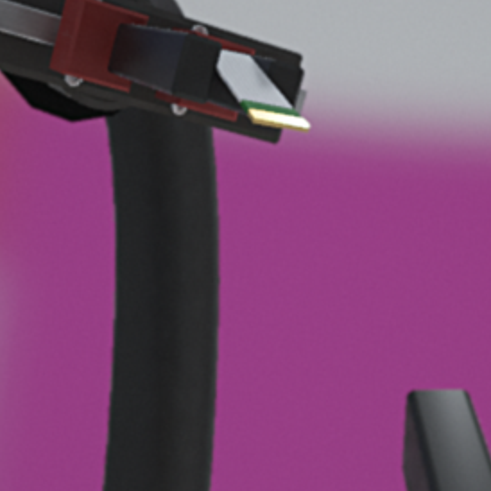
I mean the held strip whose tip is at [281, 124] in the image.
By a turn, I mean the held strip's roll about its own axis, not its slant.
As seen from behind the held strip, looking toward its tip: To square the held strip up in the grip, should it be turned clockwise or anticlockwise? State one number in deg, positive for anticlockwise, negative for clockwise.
5
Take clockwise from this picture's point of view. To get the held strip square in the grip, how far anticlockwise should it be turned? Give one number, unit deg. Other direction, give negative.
-5
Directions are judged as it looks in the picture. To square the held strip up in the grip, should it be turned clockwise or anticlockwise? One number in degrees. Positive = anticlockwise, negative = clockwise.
-5
